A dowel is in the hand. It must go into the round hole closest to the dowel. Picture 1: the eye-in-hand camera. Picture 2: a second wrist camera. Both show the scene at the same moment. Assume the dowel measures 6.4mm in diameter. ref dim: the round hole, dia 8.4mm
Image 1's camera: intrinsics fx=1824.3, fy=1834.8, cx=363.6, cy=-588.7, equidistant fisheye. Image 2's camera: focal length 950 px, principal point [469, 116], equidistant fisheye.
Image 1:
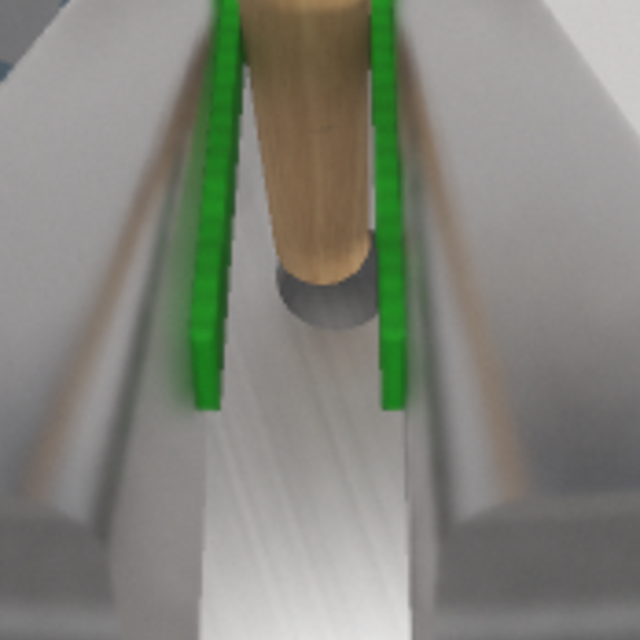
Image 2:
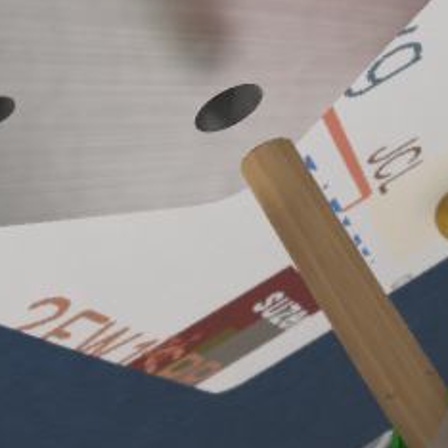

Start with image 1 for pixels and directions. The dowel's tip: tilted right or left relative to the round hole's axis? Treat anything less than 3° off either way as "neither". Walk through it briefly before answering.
Tip at [322, 241]
30 mm back along its center line: [309, 68]
If it were straight, that would be at [309, 68]
The difference has a component of 0.4 px left
At about 19.21 px/mm, that's 0.4 / 19.21 = 0.0 mm
Its back end leans asin(0.0 / 30) = 0° that way
Answer: neither
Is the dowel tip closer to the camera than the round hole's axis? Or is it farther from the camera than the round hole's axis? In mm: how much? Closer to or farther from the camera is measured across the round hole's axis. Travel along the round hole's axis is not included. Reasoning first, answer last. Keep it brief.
Image 1: tip at [322, 241], round hole at [336, 274]
Image 2: tip at [265, 154], round hole at [229, 108]
Let g be the gap along the axis, d the offset away from image 1's camera, and s the offset to the right in image 1
s ≈ -0.8 mm
In image 1 it looks 2.3 mm out along the axis: 0.29 g + 0.96 d + 0.01 s = 2.3
In image 2 it looks 6.1 mm out along the axis: 0.89 g + 0.41 d + 0.19 s = 6.1
Solving: g = 6.9 mm, d = 0.3 mm
Answer: farther, 0.3 mm
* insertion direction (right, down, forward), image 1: [0.00, 0.69, 0.72]
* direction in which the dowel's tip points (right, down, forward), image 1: [0.00, 0.69, 0.72]
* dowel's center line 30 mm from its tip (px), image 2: [414, 397]
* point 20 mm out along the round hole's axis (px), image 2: [318, 261]
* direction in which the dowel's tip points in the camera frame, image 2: [-0.54, -0.78, 0.32]
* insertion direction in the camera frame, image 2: [-0.54, -0.78, 0.32]
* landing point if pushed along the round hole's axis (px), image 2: [236, 104]
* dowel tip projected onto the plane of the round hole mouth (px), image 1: [324, 270]
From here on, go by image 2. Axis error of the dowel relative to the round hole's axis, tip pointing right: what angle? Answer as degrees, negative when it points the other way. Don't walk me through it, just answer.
0
